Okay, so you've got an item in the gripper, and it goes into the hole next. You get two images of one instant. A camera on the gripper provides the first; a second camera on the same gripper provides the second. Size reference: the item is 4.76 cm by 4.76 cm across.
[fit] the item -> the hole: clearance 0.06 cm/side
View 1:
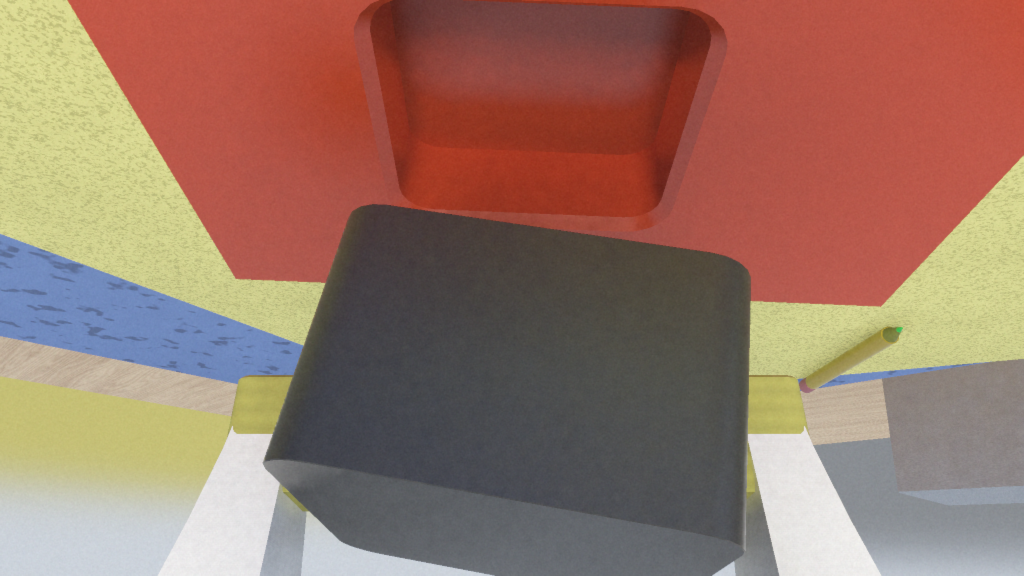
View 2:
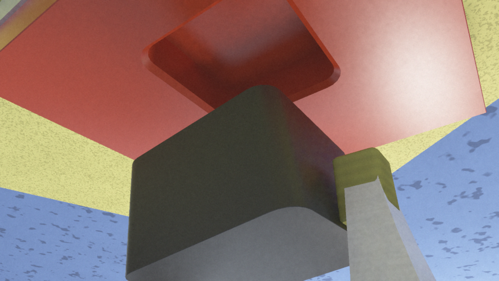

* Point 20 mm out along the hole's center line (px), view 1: (530, 237)
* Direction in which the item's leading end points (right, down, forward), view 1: [0.18, -0.86, 0.49]
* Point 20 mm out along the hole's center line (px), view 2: (246, 117)
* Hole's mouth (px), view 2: (244, 68)
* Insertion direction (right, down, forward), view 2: [-0.03, -0.85, 0.52]

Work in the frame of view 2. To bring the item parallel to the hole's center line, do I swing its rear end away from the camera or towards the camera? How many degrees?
Away, 4.8°

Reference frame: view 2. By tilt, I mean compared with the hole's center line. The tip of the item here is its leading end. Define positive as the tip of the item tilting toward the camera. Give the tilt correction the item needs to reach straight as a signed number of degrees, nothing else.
4.8
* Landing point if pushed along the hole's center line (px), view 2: (242, 71)
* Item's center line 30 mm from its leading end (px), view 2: (260, 265)
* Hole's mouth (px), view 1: (534, 135)

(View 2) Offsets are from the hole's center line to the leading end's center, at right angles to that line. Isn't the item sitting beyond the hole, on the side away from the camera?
Yes
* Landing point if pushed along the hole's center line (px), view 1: (544, 133)

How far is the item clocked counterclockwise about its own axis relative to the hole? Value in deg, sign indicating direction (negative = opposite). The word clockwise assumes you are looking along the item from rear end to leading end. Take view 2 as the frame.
0.9
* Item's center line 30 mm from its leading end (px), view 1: (499, 545)
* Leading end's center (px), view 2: (244, 162)
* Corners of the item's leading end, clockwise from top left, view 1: (339, 197), (763, 259), (678, 412), (396, 365)

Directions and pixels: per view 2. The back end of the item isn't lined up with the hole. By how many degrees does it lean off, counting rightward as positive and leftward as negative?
+6.2°

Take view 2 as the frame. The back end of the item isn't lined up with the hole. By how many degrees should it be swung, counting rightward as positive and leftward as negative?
-6.2°
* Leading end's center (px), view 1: (539, 324)

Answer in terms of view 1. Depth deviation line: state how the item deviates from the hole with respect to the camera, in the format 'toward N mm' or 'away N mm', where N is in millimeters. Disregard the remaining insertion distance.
toward 0.7 mm

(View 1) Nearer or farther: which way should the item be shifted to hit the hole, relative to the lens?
Farther
